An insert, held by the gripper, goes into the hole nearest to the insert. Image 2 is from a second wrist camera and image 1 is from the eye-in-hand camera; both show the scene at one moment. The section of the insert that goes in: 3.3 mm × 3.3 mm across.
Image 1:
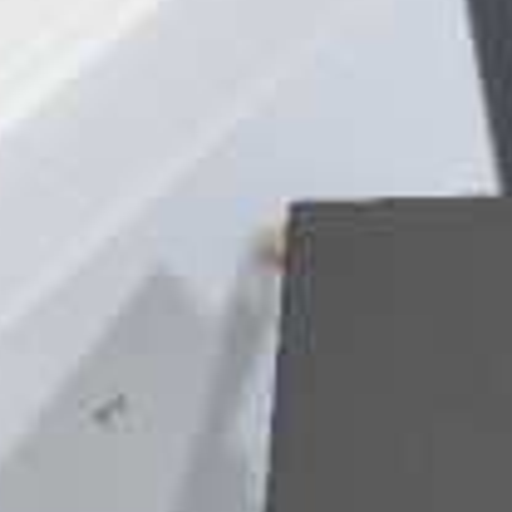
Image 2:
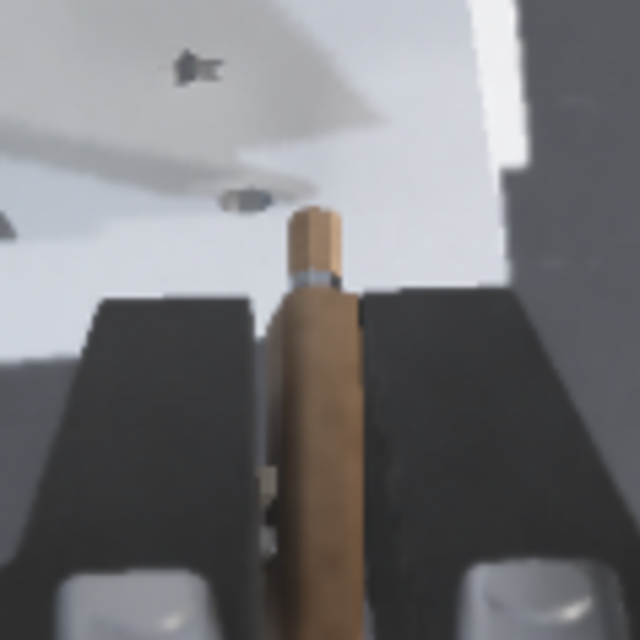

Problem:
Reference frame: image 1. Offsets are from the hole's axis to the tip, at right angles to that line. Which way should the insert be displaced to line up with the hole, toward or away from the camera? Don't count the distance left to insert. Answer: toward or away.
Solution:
away
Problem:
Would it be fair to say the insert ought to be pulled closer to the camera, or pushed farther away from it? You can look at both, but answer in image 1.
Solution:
pushed
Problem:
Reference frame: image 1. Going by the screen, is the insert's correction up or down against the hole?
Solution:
The correction is down on the screen.
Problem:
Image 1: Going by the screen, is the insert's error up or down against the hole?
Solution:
The error is up on the screen.
